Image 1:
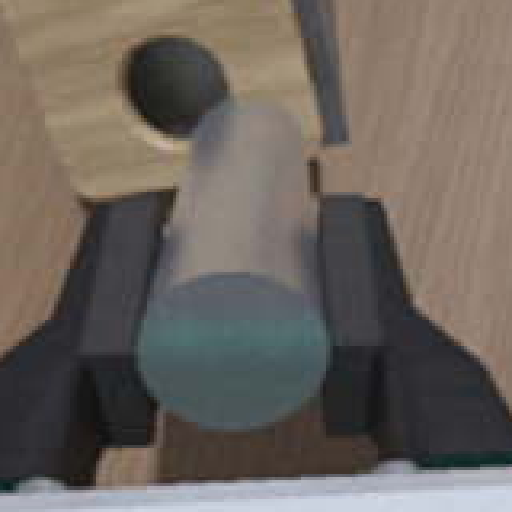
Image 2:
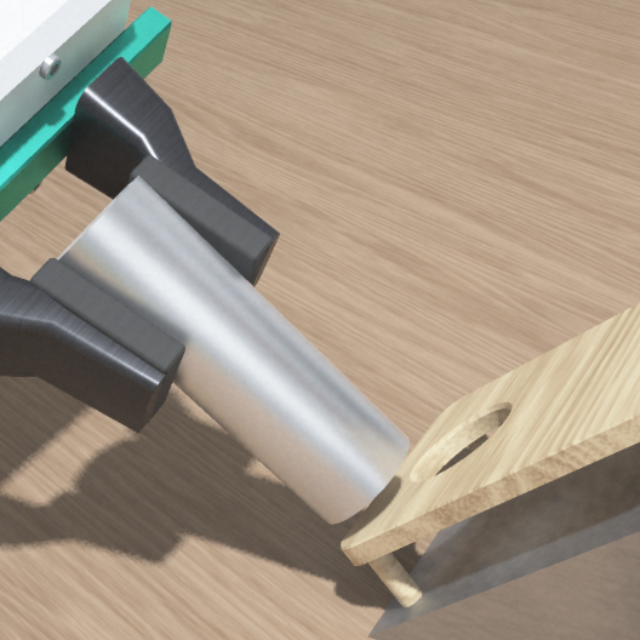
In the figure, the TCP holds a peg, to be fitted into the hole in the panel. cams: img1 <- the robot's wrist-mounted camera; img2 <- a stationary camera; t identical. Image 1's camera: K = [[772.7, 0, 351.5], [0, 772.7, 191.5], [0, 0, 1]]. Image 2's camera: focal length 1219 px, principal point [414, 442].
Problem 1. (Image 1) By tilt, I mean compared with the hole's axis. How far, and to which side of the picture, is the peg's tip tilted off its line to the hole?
10° to the left
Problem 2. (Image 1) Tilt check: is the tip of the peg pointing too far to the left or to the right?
left
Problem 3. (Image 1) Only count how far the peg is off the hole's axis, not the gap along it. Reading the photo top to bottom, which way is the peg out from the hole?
Toward the bottom
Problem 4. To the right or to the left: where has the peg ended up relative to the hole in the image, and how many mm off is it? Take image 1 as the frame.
To the right, 17.5 mm
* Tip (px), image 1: [249, 151]
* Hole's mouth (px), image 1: [173, 94]
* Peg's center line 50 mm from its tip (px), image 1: [240, 265]
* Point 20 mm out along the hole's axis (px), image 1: [143, 124]
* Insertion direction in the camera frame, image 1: [0.08, -0.41, 0.91]
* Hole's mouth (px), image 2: [460, 441]
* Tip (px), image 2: [366, 478]
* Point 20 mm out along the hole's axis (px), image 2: [403, 365]
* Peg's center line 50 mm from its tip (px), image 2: [186, 308]
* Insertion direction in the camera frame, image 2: [0.60, 0.77, 0.22]
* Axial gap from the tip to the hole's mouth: 6.6 mm
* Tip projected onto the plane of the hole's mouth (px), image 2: [385, 503]
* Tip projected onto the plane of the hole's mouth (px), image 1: [255, 140]
